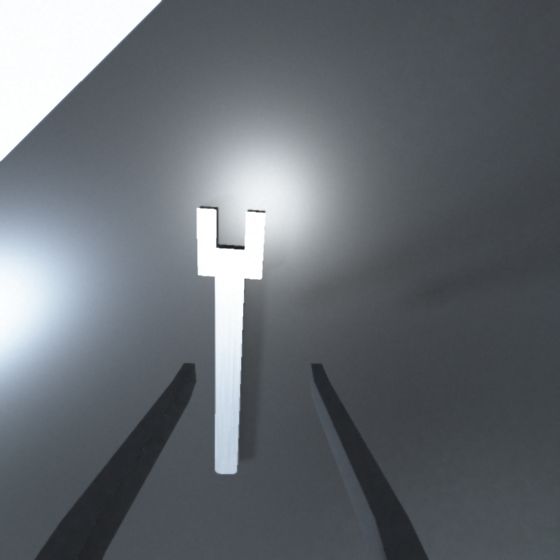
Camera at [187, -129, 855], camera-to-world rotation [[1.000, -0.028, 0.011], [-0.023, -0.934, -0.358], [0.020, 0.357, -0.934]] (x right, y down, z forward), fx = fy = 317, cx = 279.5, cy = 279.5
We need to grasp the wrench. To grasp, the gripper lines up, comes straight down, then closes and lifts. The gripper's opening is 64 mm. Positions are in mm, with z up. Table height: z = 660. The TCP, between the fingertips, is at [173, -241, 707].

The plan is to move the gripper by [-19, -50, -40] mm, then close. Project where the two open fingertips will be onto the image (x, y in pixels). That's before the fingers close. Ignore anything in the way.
[190, 395] and [278, 395]

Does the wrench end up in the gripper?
Yes

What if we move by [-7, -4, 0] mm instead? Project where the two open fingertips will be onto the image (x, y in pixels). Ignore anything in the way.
[184, 378] and [298, 378]

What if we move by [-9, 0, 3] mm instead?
[178, 377] and [295, 377]

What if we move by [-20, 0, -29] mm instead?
[174, 344] and [273, 345]

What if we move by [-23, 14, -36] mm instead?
[169, 320] and [268, 321]

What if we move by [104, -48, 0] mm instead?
[374, 431] and [477, 431]

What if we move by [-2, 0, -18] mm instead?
[199, 354] and [304, 355]

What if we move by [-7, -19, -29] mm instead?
[197, 368] and [294, 369]

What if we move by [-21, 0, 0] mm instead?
[157, 373] and [272, 373]
